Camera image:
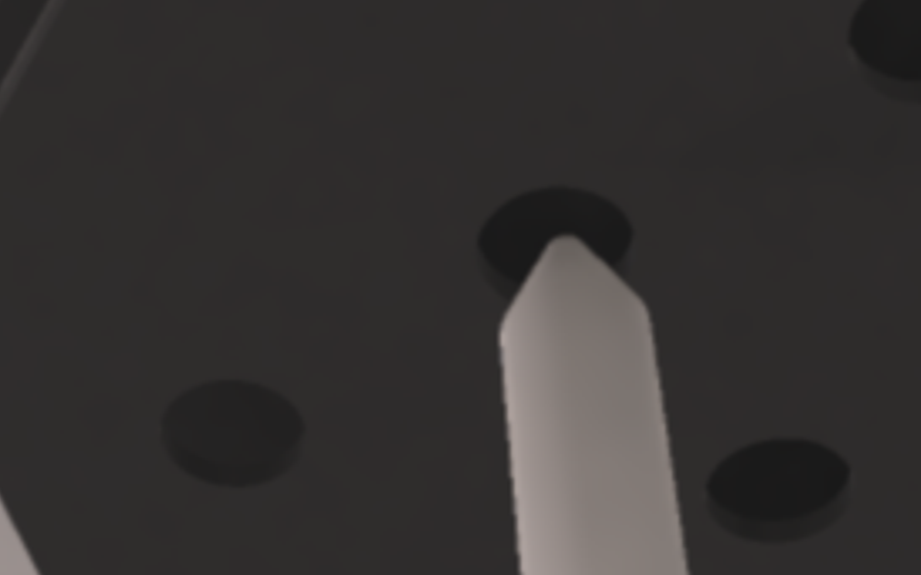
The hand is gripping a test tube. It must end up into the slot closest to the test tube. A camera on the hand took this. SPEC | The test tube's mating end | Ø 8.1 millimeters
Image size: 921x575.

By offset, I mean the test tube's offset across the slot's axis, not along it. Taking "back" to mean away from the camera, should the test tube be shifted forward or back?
back
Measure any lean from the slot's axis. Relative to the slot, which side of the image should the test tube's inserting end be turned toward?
Right
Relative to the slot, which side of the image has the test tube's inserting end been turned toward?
Left
